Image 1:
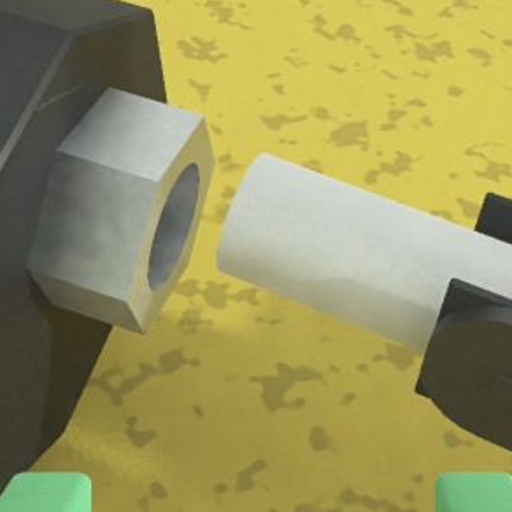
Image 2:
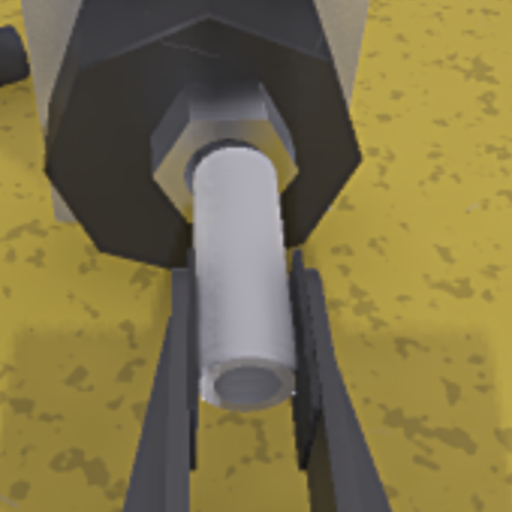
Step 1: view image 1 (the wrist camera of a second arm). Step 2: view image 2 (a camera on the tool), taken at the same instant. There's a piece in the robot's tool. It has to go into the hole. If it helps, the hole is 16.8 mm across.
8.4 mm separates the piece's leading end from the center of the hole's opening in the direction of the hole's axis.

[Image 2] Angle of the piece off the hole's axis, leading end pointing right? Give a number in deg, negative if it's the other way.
3
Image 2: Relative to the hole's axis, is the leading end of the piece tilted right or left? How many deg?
right, 3°
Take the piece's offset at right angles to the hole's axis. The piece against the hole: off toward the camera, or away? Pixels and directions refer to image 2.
toward the camera
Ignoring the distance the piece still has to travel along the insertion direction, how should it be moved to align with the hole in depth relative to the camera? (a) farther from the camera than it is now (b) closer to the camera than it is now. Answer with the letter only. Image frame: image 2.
a
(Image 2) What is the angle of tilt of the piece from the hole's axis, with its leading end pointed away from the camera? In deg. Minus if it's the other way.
-1
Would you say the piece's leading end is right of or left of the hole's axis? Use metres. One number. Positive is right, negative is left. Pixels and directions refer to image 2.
0.0014
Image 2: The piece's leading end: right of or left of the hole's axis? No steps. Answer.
right
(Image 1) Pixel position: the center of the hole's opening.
[174, 226]
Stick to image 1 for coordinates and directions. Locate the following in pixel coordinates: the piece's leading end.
[243, 212]
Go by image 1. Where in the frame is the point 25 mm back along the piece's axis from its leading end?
[437, 287]
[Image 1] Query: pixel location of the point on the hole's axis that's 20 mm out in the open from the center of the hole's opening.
[325, 275]
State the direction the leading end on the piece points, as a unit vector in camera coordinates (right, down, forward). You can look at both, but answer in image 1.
[-0.92, -0.33, 0.23]
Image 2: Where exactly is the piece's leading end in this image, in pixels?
[234, 180]
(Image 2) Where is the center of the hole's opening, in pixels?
[226, 173]
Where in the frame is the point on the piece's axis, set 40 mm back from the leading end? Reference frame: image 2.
[245, 350]
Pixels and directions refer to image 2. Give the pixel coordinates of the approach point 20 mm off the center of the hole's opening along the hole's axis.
[236, 243]
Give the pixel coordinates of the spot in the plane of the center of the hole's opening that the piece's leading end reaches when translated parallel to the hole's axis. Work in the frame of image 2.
[230, 152]
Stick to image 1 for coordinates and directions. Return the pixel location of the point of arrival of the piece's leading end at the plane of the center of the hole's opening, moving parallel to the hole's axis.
[179, 192]
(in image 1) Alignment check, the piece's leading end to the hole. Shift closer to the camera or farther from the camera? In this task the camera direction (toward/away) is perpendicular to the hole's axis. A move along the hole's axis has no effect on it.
farther
